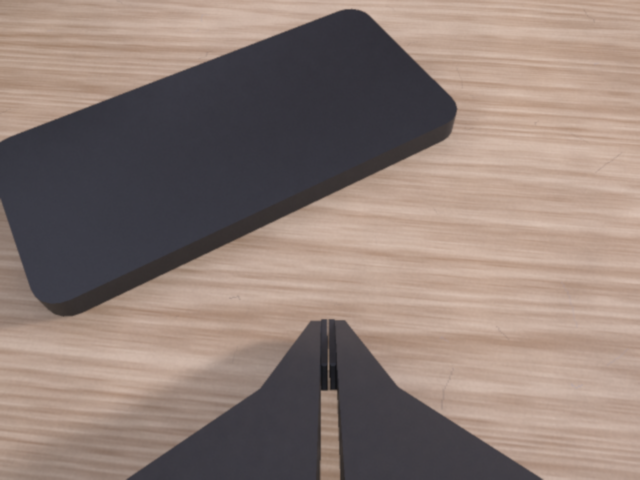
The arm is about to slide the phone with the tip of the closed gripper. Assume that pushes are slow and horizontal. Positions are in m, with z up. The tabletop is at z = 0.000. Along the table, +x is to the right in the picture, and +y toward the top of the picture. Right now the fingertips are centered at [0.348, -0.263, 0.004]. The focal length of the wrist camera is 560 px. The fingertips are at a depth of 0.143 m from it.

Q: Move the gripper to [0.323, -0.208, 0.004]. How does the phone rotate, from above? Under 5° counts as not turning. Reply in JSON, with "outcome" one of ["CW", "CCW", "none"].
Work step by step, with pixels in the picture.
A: The push goes from [328, 330] to [244, 165].
In the picture, it goes mostly up.
The center of mass is at [230, 138].
The push's line passes through the center of mass.
Pushing up, through the center of mass, slides it with almost no turn.
Answer: {"outcome": "none"}
